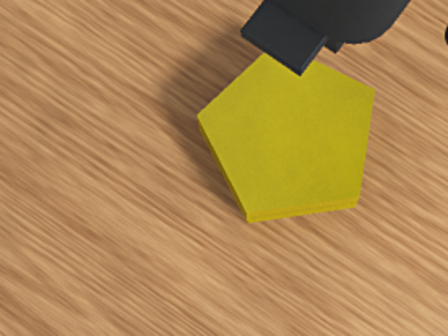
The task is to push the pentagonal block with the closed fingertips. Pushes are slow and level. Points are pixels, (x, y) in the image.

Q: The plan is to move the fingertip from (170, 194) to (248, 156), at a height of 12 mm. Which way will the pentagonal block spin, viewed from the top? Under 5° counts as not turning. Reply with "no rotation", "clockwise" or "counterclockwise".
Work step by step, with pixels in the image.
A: In the image, it goes mostly right.
The center of mass is at (290, 137).
The push's line passes through the center of mass.
Pushing right, through the center of mass, slides it with almost no turn.
Answer: no rotation
